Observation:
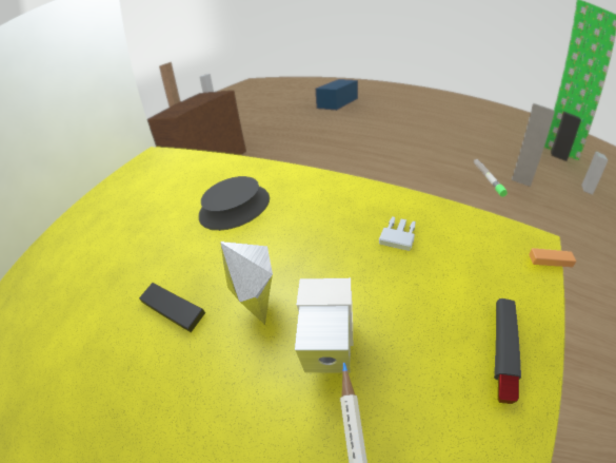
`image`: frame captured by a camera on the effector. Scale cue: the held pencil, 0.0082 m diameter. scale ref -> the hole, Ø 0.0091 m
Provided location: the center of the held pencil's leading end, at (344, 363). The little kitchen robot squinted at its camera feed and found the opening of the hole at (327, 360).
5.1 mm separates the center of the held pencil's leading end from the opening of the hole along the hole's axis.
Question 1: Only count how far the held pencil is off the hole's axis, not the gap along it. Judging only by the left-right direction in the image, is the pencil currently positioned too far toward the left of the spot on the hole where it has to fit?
No
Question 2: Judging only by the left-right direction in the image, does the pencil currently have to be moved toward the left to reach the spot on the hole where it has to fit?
Yes
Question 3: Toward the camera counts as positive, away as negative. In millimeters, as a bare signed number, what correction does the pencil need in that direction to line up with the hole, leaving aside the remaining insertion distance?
-9
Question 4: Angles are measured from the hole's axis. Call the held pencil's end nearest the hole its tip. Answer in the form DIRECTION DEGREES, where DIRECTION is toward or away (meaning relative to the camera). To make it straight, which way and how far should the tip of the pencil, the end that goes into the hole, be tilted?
away 4
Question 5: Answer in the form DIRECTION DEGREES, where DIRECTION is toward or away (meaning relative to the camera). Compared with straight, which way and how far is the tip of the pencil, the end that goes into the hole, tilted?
toward 4
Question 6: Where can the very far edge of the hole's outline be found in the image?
(327, 364)
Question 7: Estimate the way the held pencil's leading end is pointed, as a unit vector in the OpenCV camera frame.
[-0.15, -0.79, 0.59]
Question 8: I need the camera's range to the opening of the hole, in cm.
16.7 cm
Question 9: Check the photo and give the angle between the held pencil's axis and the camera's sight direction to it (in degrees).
70°
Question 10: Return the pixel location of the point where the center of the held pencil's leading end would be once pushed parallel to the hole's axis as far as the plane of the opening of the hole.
(344, 354)
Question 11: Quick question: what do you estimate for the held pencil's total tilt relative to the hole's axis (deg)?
8°
